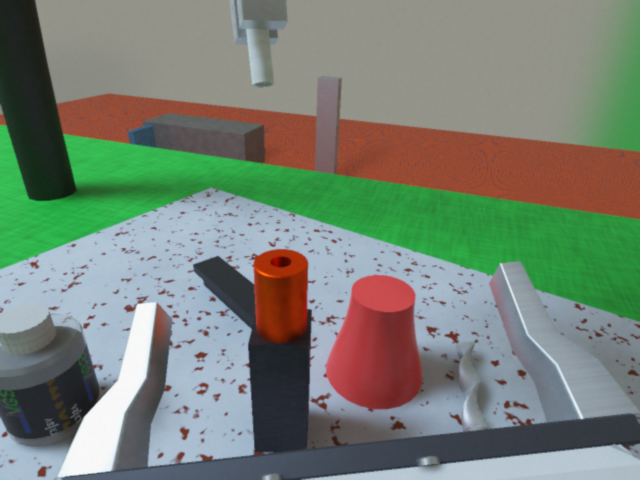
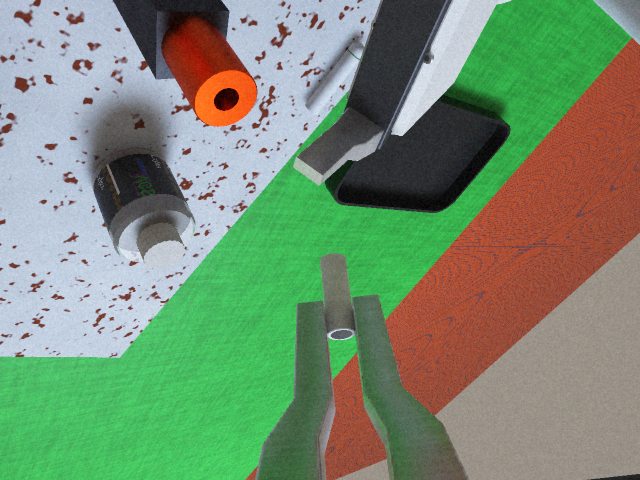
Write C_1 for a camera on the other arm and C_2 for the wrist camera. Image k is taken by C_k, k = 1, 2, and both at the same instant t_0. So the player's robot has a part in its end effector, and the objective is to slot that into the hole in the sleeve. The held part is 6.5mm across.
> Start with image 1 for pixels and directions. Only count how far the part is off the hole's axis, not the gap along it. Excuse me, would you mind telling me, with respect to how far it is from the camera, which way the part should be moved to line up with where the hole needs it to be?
Farther from the camera

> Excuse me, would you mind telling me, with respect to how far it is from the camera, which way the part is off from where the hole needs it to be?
Too near the camera

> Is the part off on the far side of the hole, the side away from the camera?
No

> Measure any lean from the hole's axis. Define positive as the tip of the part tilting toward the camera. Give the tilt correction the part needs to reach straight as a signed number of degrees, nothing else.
-22

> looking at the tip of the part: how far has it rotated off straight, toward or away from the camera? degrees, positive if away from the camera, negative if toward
-22°

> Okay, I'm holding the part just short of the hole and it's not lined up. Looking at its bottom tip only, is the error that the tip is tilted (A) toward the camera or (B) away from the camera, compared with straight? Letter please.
A

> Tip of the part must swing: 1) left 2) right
1

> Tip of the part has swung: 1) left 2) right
2

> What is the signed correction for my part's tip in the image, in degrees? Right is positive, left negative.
-5°

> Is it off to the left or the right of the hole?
left

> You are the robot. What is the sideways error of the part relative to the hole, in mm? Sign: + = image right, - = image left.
-5 mm
